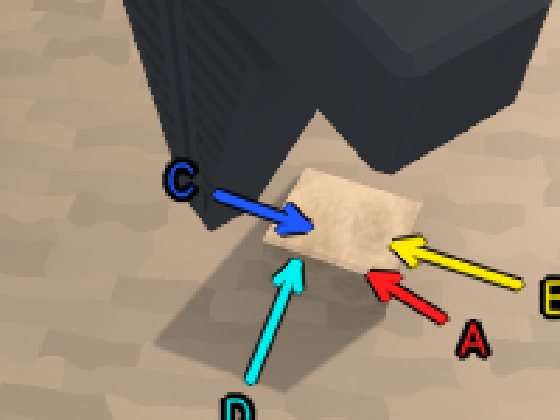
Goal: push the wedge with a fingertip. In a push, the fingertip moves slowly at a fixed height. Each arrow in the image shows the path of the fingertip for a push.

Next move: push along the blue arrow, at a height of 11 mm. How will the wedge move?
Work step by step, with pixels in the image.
The push goes from (217, 194) to (305, 226).
In the image, it goes mostly right.
The center of mass is at (339, 243). Projected to the push's height, it's at (340, 238).
The push's line passes through the center of mass.
Pushing right, through the center of mass, slides it with almost no turn.
Answer: It slides along with almost no turn.
